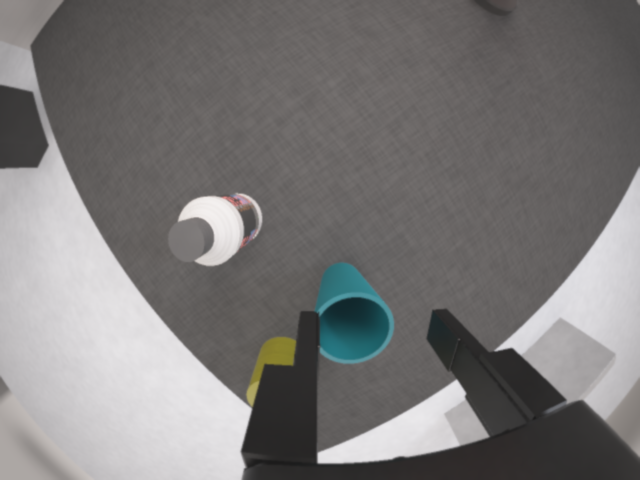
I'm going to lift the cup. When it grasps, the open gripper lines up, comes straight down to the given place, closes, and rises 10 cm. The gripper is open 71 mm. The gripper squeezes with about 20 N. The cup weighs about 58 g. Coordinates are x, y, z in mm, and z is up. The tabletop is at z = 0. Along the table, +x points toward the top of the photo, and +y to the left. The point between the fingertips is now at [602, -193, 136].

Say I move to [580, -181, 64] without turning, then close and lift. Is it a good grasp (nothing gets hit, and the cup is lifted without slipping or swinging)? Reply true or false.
true

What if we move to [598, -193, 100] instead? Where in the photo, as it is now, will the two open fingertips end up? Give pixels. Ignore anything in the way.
[318, 307] and [410, 306]

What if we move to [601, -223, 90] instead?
[356, 298] and [439, 296]
